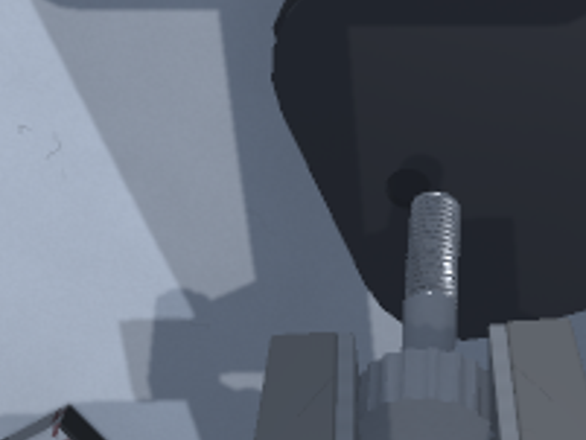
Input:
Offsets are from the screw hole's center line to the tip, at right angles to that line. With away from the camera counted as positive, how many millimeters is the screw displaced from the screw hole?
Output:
-8.9 mm
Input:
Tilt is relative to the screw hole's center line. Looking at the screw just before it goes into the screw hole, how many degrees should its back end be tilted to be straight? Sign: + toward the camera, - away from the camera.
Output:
+19°
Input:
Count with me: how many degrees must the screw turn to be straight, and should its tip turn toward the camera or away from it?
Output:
19 degrees, away from the camera.
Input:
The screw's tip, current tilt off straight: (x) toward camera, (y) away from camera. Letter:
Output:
x
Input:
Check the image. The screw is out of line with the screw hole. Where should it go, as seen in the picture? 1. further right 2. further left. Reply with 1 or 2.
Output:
2
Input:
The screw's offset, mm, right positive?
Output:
3.7 mm
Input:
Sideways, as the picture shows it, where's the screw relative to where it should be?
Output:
Too far right
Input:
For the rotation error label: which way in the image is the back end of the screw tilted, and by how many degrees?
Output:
Right, 2°
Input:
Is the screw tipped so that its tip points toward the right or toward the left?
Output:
Its tip points toward the left.
